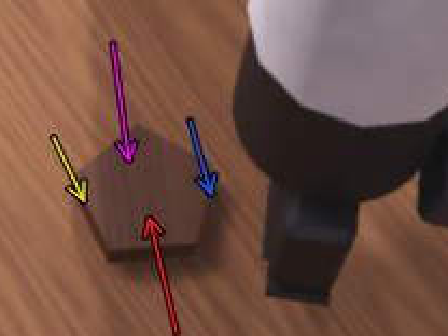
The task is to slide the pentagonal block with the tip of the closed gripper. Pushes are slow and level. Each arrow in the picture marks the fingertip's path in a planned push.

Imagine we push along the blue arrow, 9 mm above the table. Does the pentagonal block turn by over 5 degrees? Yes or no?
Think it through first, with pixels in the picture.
The push goes from (189, 120) to (210, 193).
In the picture, it goes mostly down.
The center of mass is at (144, 197).
The push's line passes right of the center of mass.
Pushing down, right of the center of mass, turns it clockwise.
Answer: Yes
